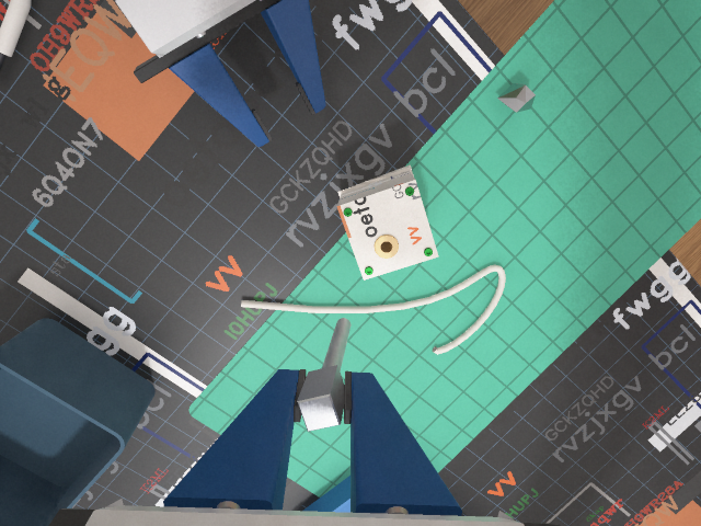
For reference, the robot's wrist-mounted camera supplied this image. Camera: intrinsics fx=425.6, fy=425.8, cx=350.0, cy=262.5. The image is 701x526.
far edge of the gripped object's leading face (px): (343, 331)
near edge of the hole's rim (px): (386, 241)
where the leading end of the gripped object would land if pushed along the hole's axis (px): (350, 268)

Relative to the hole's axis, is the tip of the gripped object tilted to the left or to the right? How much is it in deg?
2.9° right
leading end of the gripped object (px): (343, 324)
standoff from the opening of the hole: 79 mm

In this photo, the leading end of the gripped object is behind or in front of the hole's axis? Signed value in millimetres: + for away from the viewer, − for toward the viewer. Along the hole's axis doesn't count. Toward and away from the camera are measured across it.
+14

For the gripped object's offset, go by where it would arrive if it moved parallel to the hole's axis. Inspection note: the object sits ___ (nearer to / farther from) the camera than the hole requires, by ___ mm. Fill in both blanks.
Farther from, 14 mm
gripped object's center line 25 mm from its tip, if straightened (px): (340, 352)
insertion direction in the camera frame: [0.04, -0.32, 0.95]
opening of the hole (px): (386, 247)

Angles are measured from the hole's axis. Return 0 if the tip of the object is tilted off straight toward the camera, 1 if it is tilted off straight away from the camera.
1

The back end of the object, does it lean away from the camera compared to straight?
No
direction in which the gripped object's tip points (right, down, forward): [0.09, -0.24, 0.97]
